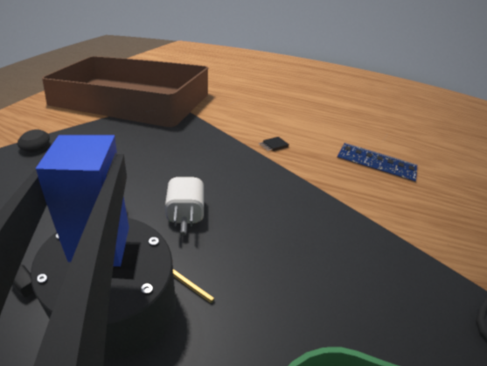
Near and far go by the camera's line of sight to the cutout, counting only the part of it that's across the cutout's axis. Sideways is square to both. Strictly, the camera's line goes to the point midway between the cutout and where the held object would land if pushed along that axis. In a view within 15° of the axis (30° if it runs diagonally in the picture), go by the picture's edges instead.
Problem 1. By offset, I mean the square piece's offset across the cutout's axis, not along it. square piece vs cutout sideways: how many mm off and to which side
5.5 mm, left
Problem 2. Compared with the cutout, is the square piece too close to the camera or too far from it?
Too close
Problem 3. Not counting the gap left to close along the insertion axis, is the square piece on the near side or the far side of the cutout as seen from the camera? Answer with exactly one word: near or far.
near
